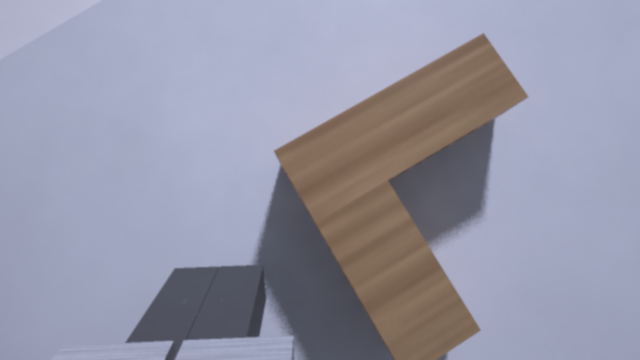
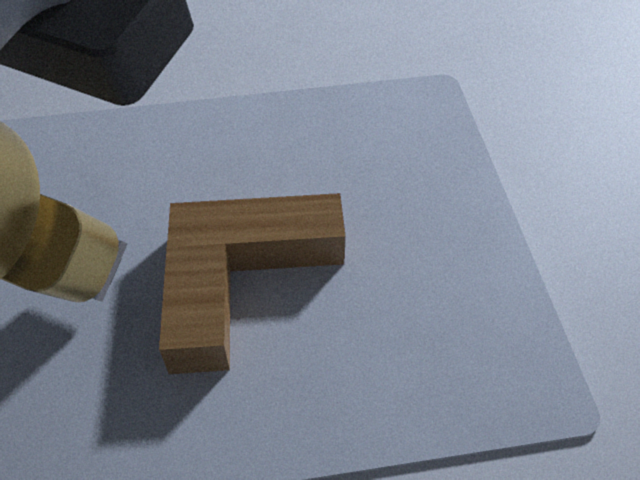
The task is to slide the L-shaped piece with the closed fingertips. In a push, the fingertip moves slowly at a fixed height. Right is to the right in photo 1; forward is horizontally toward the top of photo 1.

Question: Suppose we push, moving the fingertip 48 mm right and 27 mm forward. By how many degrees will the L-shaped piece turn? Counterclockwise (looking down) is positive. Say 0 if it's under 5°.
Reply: 0
